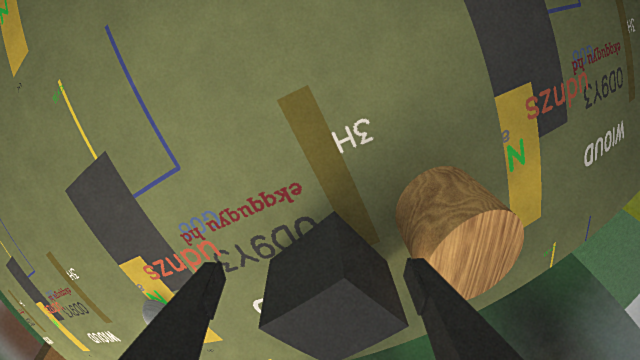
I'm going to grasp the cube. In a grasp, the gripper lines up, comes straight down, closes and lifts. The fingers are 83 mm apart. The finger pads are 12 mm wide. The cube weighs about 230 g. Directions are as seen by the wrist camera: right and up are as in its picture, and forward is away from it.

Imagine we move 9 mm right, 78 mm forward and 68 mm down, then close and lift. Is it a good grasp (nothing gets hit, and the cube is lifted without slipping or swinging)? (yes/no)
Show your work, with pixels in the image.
Open fingertips: (275, 318) and (380, 315)
Their height above the table: 24 mm
Way in: clear.
The fingers overlap it by 40 mm from their tips.
They meet a corner or a slope.
That's too steep for friction to hold.
Answer: no

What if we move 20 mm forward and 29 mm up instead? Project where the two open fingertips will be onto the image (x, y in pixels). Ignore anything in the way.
(234, 203) and (395, 200)

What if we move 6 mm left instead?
(212, 269) and (392, 267)

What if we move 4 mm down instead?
(224, 279) and (404, 275)
